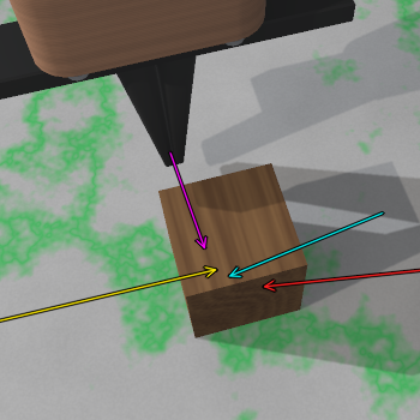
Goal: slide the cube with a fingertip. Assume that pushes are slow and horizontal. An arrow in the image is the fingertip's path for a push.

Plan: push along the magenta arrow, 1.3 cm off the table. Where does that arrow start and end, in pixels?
From [170, 152] to [204, 247]

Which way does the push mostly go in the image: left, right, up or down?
down

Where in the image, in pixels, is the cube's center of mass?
[232, 252]

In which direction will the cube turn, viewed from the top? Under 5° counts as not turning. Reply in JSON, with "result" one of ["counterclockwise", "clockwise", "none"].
{"result": "counterclockwise"}
